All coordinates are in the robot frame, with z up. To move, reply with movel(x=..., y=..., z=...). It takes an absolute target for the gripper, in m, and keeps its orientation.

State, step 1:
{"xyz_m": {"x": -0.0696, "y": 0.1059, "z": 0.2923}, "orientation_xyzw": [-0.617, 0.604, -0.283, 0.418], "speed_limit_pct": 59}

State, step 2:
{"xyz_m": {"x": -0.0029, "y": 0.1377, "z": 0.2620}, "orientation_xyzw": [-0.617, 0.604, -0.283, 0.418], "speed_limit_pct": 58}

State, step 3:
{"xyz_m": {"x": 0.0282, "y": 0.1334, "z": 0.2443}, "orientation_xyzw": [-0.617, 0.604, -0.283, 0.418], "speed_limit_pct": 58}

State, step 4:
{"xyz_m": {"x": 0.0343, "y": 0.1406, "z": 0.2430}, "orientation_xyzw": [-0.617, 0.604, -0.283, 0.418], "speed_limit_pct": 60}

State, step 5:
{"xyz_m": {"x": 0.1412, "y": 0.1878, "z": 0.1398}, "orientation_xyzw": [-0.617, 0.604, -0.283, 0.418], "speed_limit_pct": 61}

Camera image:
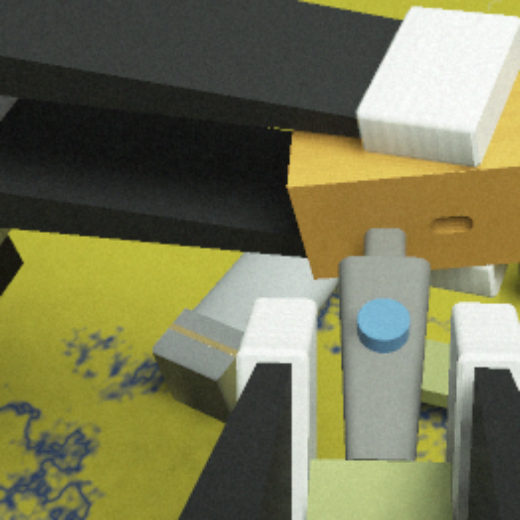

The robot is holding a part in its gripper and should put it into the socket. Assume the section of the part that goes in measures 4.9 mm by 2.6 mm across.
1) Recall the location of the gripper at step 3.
{"x": 0.0282, "y": 0.1334, "z": 0.2443}
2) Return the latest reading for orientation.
[-0.617, 0.604, -0.283, 0.418]
